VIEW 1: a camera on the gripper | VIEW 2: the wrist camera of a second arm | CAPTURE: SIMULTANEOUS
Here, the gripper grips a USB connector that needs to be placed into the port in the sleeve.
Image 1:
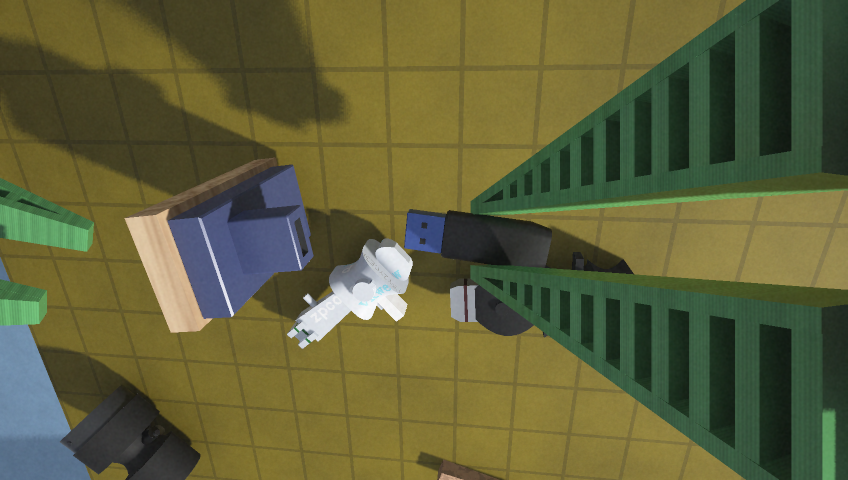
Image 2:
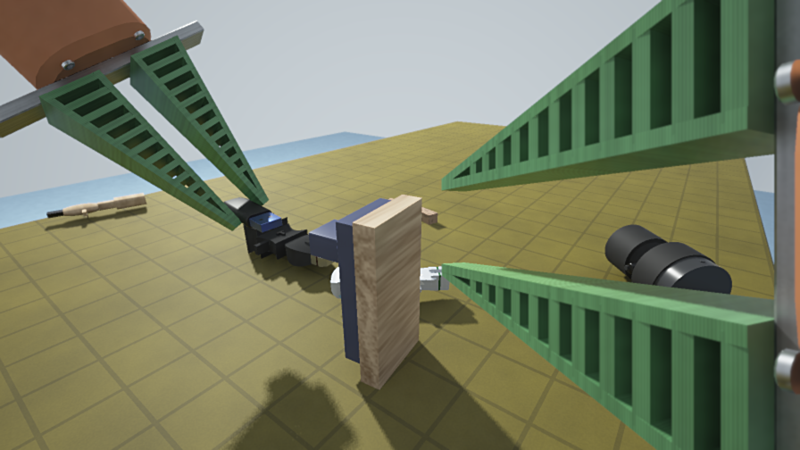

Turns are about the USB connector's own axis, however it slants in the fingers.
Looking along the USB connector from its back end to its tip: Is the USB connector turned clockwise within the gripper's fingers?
No
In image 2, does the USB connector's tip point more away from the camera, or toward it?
Toward
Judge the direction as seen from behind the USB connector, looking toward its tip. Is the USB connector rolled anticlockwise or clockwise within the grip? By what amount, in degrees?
Anticlockwise, 20.6°
